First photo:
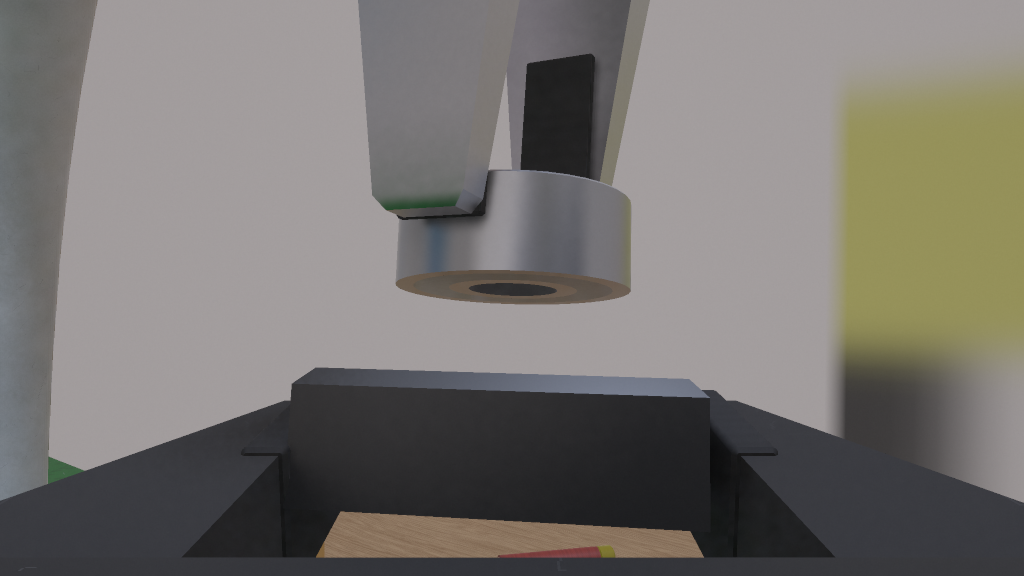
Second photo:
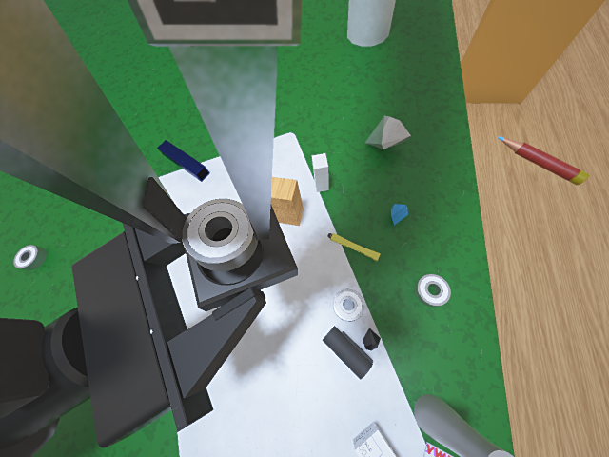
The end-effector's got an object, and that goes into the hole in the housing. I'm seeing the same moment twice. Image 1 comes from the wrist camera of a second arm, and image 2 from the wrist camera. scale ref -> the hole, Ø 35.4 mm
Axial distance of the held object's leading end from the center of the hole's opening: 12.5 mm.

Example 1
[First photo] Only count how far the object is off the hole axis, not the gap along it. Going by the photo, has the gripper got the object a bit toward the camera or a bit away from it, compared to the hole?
A bit away from the camera, 0.9 mm.
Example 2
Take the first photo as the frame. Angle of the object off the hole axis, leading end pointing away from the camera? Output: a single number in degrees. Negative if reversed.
-1.0
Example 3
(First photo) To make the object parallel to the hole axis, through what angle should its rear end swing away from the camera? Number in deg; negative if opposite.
-1.0
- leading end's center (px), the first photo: (512, 289)
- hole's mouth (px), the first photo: (523, 375)
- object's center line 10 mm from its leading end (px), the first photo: (514, 223)
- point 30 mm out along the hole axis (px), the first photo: (529, 173)
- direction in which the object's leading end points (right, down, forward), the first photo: [-0.03, 0.99, -0.14]
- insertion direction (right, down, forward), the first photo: [-0.03, 0.99, -0.13]
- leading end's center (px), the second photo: (225, 239)
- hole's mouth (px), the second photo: (230, 251)
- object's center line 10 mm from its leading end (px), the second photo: (220, 231)
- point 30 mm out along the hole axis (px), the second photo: (215, 229)
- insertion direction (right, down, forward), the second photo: [-0.01, 0.44, 0.90]
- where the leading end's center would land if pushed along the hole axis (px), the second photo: (230, 248)
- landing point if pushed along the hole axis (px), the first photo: (510, 375)
